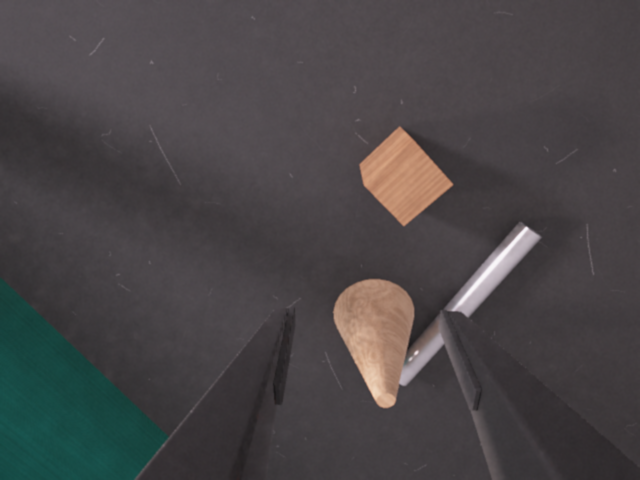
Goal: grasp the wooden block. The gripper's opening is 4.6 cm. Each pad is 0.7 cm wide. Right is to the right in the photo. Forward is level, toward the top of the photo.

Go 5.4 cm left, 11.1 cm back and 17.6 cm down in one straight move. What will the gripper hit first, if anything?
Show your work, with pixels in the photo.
Path of the gripper's tip: (366, 317) to (282, 305)
Height above the table: 20.9 cm to 3.3 cm
Nothing is in the way.
Answer: Nothing
